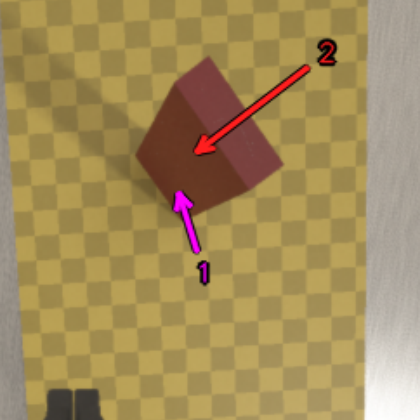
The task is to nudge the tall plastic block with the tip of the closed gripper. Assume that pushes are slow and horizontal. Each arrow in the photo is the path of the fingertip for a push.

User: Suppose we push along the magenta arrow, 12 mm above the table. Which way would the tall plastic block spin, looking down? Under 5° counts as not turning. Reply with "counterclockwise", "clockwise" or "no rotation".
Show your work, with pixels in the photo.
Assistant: The push goes from [196, 250] to [179, 194].
In the photo, it goes mostly up.
The center of mass is at [192, 159]. Projected to the push's height, it's at [173, 176].
The push's line passes through the center of mass.
Pushing up, through the center of mass, slides it with almost no turn.
Answer: no rotation
